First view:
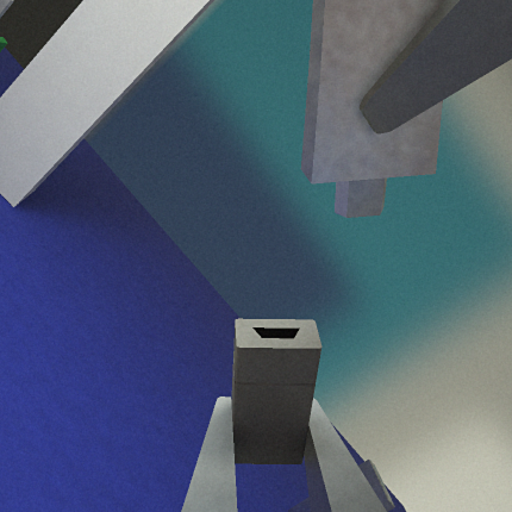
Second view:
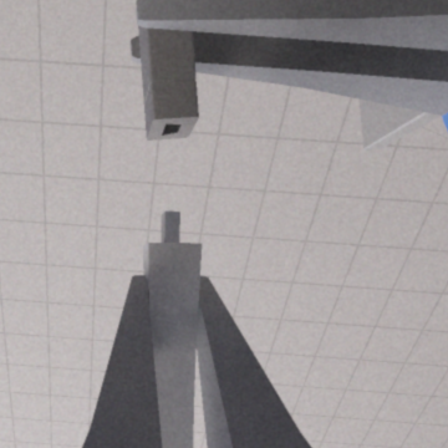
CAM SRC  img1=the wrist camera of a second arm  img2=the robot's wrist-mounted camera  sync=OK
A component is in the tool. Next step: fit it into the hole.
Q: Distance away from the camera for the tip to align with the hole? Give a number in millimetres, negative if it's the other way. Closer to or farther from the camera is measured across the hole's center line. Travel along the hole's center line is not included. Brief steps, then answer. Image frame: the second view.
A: The second view: tip at [170, 212], hole at [171, 129]
The first view: tip at [361, 213], hole at [277, 333]
Let g be the gap along the axis, d the offset away from the second view's camera, and s the offset to the right in the second view
s ≈ -1.2 mm
In the second view it looks 13.2 mm out along the axis: 0.96 g + 0.29 d = 13.2
In the first view it looks 9.5 mm across the axis (right is positive): -0.96 d + 0.29 s = 9.5
Solving: g = 16.8 mm, d = -10.3 mm
=> +10.3
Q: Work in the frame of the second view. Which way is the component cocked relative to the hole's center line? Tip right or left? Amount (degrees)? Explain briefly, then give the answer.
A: Tip at [170, 212]
30 mm back along its center line: [167, 390]
If it were straight, that would be at [184, 392]
The difference has a component of 16.7 px left
At about 5.97 px/mm, that's 16.7 / 5.97 = 2.8 mm
Its back end leans asin(2.8 / 30) = 5° that way, so its tip points right
=> 5° right
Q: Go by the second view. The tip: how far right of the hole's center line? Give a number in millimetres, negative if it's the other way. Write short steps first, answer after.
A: Tip at [170, 212], hole at [171, 129]
Gap along the axis ≈ 16.8 mm
Pushed straight in, it lands at [163, 111]
Its miss has a component of 6.7 px left
Scale that way ≈ 5.77 px/mm
Offset = 6.7 / 5.77 = 1.2 mm
=> -1.2
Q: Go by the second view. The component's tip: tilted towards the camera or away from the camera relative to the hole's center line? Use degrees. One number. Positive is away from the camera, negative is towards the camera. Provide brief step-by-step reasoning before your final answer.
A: If it were straight, the component would be seen about 81° from end-on
It's seen about 85° from end-on
Its back end leans 85 - 81 = 4° away from the camera, so its tip points towards the camera
=> -4
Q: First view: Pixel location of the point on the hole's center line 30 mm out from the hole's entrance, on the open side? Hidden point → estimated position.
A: [300, 105]
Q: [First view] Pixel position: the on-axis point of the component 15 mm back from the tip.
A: [372, 82]
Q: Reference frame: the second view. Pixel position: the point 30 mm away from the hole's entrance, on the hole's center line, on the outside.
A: [183, 292]
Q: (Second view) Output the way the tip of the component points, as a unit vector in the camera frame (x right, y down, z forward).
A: [0.01, -1.00, -0.08]
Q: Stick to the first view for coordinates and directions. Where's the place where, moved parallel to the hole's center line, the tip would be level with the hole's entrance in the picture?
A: [340, 324]
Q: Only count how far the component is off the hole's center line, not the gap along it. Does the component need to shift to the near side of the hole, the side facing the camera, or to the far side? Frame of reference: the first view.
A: near
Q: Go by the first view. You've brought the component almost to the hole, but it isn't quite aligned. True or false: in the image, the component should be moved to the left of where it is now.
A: True
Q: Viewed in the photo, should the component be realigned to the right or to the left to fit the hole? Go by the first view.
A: Left
